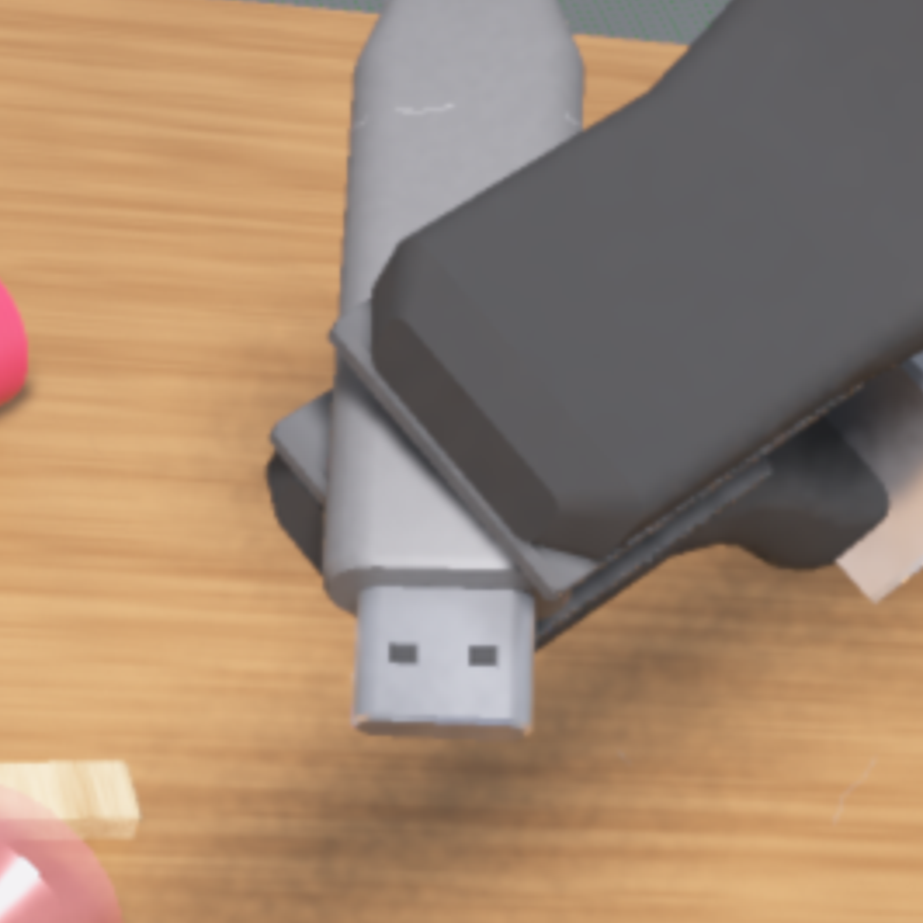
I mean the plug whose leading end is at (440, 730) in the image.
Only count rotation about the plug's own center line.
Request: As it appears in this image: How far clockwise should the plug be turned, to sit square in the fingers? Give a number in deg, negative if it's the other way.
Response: 19
